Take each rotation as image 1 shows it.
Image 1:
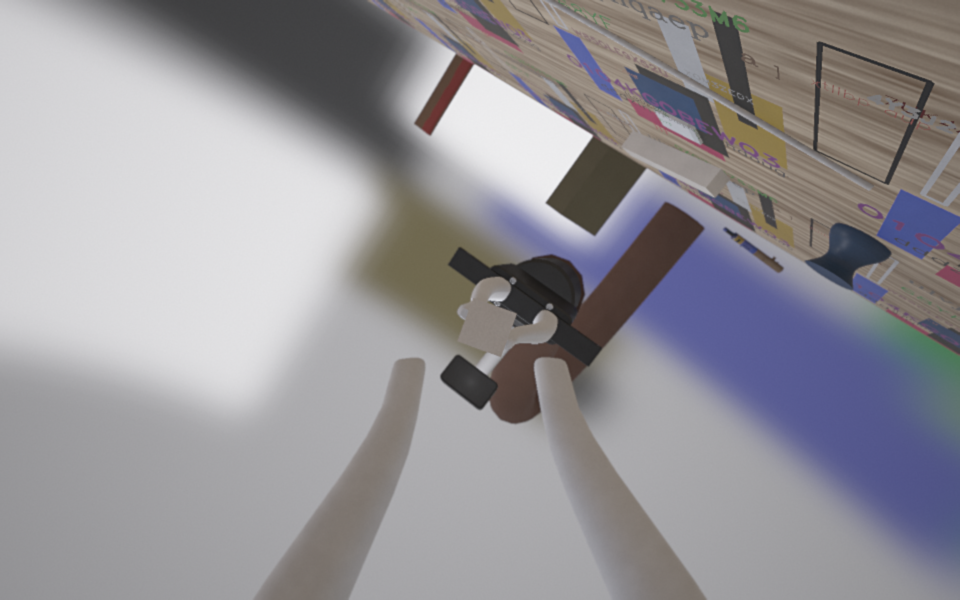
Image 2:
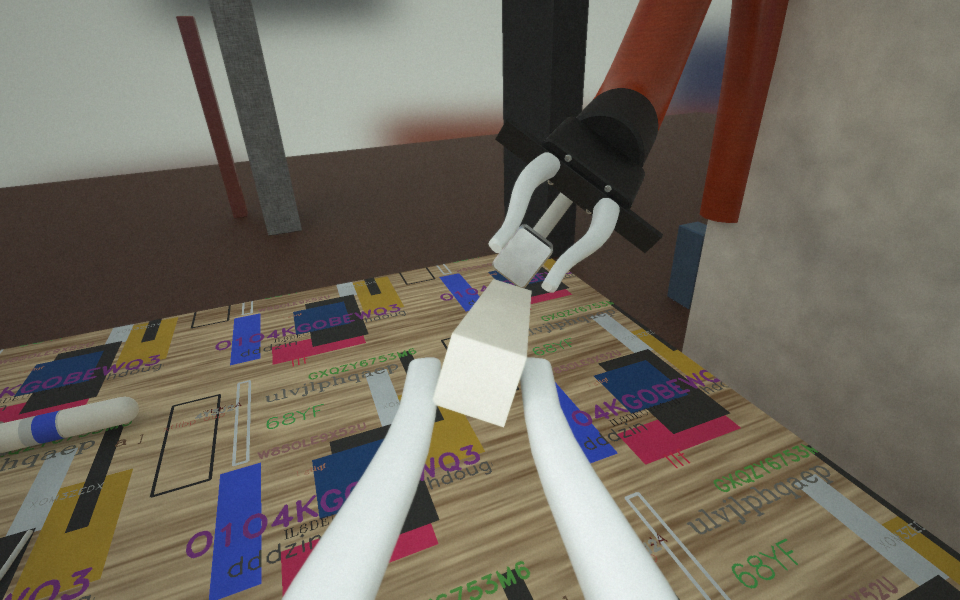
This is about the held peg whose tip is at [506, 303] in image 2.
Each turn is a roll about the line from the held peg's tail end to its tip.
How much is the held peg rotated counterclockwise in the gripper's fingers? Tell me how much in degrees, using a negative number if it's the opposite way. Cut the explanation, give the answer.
17
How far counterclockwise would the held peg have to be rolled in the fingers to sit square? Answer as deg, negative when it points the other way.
-17
